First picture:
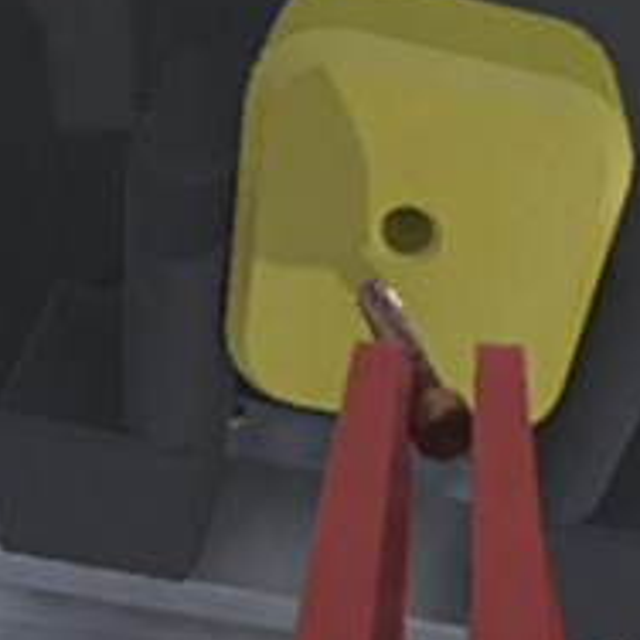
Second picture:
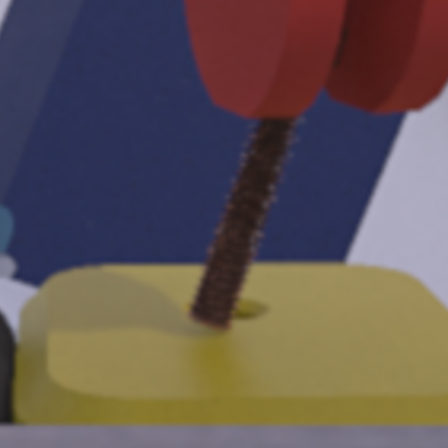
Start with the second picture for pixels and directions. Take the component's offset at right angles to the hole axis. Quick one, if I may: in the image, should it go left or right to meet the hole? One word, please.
right

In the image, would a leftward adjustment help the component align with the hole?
No

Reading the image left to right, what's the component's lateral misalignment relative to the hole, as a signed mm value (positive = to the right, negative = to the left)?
-1.1 mm

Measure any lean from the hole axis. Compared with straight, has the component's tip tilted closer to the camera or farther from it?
Closer to the camera.

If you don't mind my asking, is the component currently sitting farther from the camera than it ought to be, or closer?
closer

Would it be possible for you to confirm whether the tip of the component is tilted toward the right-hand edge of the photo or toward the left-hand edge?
It is tilted toward the left-hand edge.

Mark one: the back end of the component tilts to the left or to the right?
right

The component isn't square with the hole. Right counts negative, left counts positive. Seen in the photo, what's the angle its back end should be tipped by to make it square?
19°
